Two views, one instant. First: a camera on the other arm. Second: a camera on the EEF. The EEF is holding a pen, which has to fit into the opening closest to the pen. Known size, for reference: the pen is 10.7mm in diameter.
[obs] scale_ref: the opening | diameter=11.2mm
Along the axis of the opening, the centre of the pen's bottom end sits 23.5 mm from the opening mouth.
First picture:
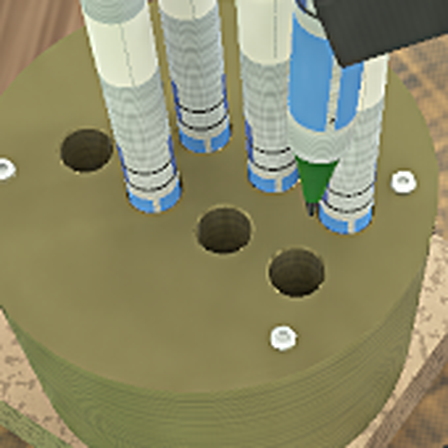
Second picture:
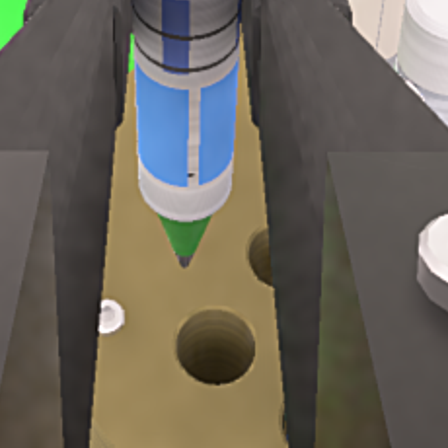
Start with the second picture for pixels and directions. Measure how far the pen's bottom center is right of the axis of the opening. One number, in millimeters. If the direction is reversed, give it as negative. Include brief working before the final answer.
Bottom at (184, 264), opening at (215, 344)
Gap along the axis ≈ 23.5 mm
Pushed straight in, it lands at (185, 360)
Its miss has a component of 30.3 px left
Scale that way ≈ 7.17 px/mm
Offset = 30.3 / 7.17 = 4.2 mm
Answer: -4.2
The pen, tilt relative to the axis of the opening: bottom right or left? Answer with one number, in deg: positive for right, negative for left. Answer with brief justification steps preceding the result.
Bottom at (184, 264)
30 mm back along its center line: (185, 121)
If it were straight, that would be at (183, 108)
The difference has a component of 2.6 px right
At about 9.19 px/mm, that's 2.6 / 9.19 = 0.3 mm
Its tail end leans asin(0.3 / 30) = 1° that way, so its bottom points left
Answer: -1
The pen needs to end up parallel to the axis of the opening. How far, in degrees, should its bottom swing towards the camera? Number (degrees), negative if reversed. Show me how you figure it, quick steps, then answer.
If it were straight, the pen would be seen about 32° from end-on
It's seen about 29° from end-on
Its tail end leans 32 - 29 = 3° towards the camera, so its bottom points away from the camera
Answer: 3
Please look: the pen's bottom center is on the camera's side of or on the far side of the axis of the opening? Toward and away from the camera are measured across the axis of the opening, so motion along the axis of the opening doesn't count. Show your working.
The second picture: bottom at (184, 264), opening at (215, 344)
The first picture: bottom at (310, 213), opening at (296, 271)
Let g be the gap along the axis, d the offset away from the second picture's camera, and s the offset to the right in the second picture
s ≈ -4.2 mm
In the second picture it looks 9.1 mm out along the axis: 0.48 g + 0.88 d + 0.02 s = 9.1
In the first picture it looks 9.7 mm out along the axis: 0.56 g - 0.02 d + 0.83 s = 9.7
Solving: g = 23.5 mm, d = -2.4 mm
Answer: camera's side
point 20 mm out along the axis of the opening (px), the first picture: (296, 206)
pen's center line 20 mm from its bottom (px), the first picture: (319, 130)
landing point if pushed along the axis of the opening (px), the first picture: (309, 289)
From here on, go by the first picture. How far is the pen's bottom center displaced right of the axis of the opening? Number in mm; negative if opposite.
2.6
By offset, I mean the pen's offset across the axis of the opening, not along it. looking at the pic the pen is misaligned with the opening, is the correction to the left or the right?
to the left
